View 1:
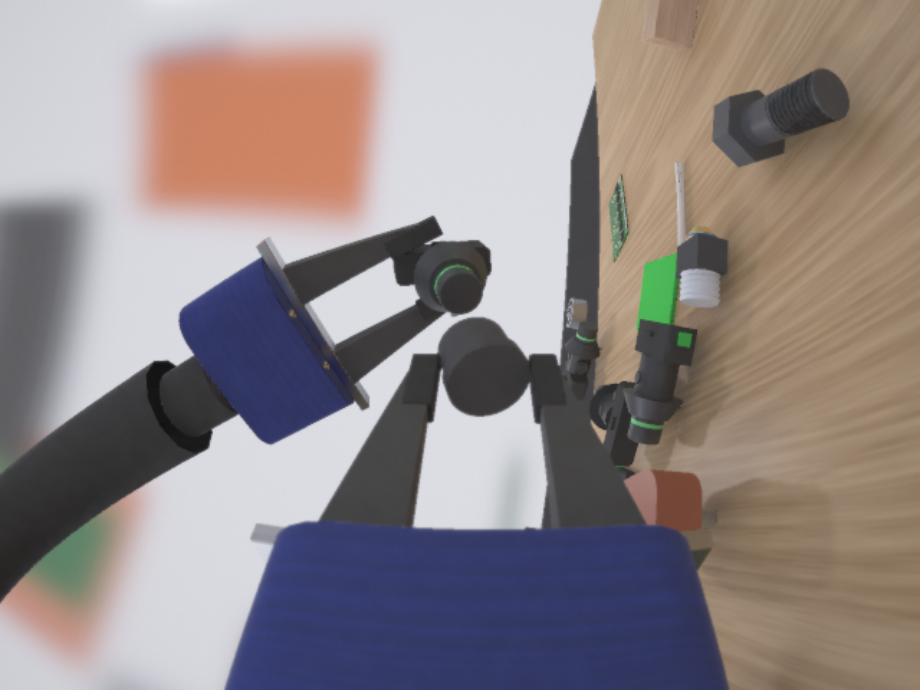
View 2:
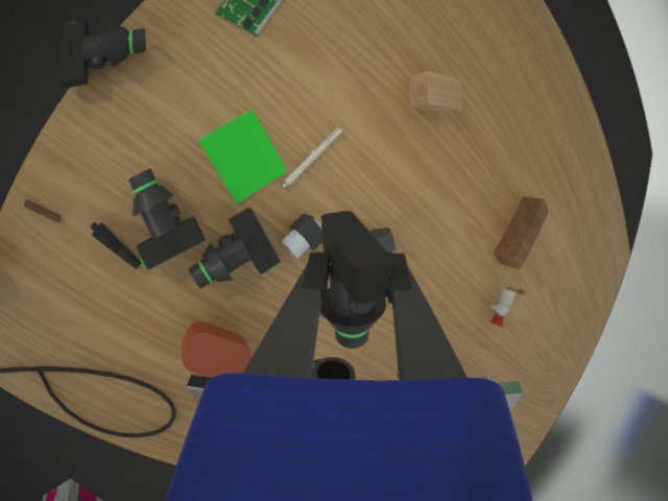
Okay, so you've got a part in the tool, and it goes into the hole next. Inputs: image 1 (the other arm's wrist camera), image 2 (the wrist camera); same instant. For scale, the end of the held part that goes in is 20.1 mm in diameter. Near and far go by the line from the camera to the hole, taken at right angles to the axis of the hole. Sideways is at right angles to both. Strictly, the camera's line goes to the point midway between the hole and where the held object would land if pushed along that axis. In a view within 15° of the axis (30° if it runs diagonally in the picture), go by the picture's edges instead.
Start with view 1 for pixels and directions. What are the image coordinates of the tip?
x=461, y=294
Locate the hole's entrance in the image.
x=472, y=348
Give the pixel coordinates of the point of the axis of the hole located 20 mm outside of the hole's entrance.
x=459, y=324
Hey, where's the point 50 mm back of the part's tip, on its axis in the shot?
x=443, y=266
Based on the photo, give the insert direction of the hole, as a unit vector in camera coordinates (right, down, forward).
[0.24, 0.50, -0.83]
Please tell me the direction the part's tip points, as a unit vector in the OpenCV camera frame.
[0.19, 0.41, -0.89]
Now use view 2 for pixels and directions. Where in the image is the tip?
x=352, y=336
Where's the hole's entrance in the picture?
x=333, y=373
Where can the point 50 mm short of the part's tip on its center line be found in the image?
x=352, y=268
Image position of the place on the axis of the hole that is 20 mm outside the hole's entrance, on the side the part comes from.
x=337, y=353
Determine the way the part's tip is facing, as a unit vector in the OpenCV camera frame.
[0.03, 0.84, 0.54]
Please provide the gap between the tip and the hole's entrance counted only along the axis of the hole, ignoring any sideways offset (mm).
29.6 mm
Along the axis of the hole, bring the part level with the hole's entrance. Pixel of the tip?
x=346, y=366
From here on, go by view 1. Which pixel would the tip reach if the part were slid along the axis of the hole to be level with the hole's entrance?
x=480, y=325
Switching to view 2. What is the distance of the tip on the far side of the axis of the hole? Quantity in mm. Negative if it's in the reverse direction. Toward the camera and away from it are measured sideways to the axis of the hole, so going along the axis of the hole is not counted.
7.3
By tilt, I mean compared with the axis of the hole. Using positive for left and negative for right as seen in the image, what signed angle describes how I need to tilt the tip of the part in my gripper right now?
7.2°
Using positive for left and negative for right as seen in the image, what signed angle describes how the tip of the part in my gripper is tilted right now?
-7.2°
